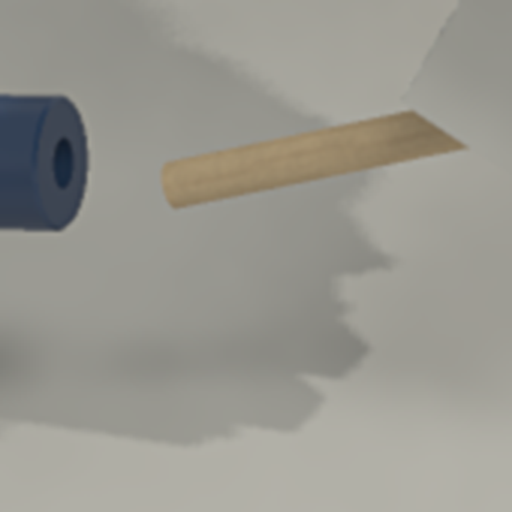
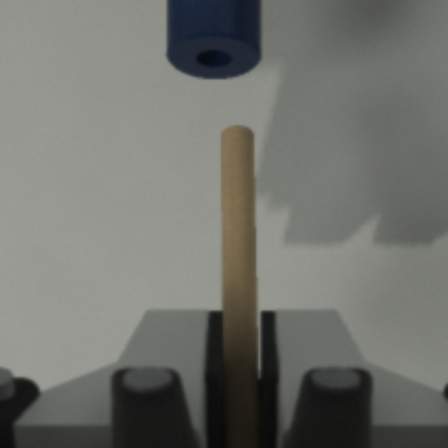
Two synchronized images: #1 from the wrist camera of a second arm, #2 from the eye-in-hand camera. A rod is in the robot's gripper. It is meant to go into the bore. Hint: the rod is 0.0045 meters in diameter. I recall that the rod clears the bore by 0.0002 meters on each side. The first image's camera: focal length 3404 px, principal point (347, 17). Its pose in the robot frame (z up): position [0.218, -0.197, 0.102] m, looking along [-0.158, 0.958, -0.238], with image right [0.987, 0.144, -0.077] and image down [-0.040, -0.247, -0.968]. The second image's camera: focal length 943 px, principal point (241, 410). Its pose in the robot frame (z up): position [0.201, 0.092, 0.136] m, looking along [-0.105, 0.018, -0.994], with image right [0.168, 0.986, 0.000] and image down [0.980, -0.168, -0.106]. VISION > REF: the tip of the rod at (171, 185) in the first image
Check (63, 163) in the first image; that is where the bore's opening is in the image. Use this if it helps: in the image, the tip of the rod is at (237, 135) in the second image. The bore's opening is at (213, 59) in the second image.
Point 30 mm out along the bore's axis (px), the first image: (371, 168)
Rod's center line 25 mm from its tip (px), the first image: (420, 133)
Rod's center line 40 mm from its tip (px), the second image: (241, 416)
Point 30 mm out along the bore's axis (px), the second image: (213, 279)
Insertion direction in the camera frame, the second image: [0.00, -0.99, 0.11]
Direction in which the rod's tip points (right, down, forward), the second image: [-0.01, -0.95, 0.31]
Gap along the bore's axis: 9.3 mm
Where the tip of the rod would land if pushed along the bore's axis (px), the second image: (237, 69)
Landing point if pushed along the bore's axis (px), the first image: (79, 183)

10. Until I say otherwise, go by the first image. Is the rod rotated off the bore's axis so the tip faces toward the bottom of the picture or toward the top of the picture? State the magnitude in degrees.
Down, 12 deg

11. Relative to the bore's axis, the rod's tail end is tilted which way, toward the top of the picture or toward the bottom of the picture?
Up

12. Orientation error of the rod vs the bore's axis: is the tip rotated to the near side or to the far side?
Far side

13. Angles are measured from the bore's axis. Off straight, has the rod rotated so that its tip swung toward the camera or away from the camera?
Away from the camera

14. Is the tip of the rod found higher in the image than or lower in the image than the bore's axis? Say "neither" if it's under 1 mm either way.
Lower

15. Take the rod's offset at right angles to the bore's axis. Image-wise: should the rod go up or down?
Up

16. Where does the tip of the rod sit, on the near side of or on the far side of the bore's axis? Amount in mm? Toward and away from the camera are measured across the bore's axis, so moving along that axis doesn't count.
Far side, 3.8 mm

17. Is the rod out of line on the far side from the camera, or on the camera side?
On the far side from the camera, 3.8 mm.

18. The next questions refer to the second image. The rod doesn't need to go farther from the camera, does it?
No, it doesn't.
